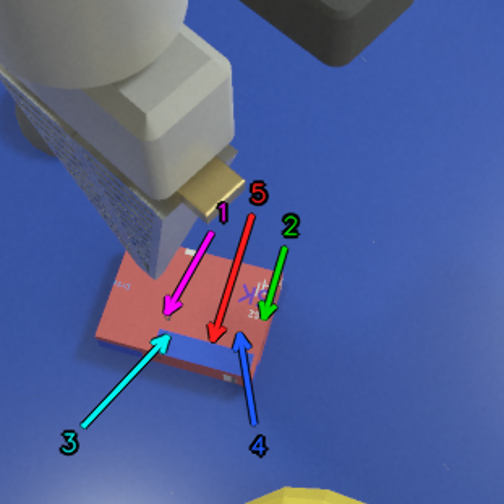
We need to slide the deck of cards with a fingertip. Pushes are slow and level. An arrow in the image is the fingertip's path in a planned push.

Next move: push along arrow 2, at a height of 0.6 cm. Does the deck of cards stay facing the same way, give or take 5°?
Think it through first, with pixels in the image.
The push goes from (284, 248) to (264, 317).
In the image, it goes mostly down.
The center of mass is at (190, 309).
The push's line passes right of the center of mass.
Pushing down, right of the center of mass, turns it clockwise.
Answer: No.
